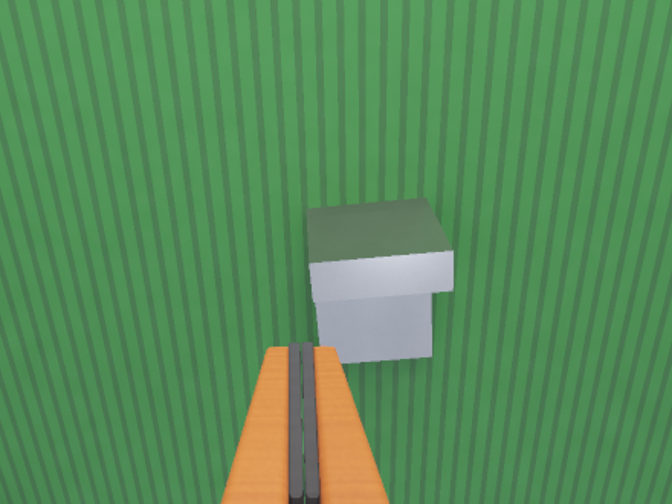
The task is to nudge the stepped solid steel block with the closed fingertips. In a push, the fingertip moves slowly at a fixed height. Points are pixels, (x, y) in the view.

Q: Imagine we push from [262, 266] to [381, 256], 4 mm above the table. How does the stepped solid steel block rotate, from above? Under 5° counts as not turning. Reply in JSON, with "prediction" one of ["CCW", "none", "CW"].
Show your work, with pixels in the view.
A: In the view, it goes mostly right.
The center of mass is at [373, 270]. Projected to the push's height, it's at [369, 257].
The push's line passes through the center of mass.
Pushing right, through the center of mass, slides it with almost no turn.
Answer: {"prediction": "none"}
